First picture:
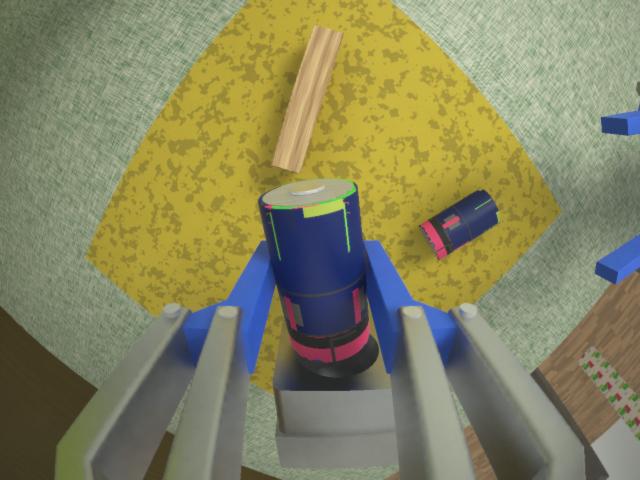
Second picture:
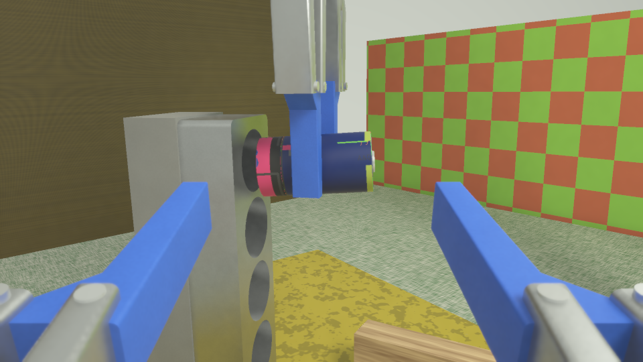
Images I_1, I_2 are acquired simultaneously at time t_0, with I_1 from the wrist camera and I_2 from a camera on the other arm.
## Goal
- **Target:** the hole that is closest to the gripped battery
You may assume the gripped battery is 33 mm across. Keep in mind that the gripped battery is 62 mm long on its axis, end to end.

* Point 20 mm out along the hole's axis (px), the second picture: (288,161)
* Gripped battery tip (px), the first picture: (329,334)
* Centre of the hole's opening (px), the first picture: (336,347)
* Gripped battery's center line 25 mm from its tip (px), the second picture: (306,164)
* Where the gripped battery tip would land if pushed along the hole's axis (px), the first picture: (329,341)

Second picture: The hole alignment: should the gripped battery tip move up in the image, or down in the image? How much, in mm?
4 mm up

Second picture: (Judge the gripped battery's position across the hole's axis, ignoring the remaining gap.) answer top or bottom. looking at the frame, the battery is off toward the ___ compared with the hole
bottom

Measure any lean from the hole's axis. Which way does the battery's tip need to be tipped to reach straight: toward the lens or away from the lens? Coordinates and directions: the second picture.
Away from the lens, by 7°.

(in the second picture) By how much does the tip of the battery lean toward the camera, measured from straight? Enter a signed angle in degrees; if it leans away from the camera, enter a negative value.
7°
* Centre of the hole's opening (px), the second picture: (254,160)

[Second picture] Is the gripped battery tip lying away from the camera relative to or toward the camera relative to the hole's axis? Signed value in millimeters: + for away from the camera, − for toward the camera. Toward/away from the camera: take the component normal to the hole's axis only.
3
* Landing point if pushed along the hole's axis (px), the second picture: (256,166)
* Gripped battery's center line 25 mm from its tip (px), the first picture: (321,284)

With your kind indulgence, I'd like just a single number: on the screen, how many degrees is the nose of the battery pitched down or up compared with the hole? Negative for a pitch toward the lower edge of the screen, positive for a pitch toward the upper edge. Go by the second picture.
-4°

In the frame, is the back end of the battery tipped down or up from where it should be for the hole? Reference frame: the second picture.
up
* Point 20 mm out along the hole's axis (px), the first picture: (338,307)
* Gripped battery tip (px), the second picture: (262,167)
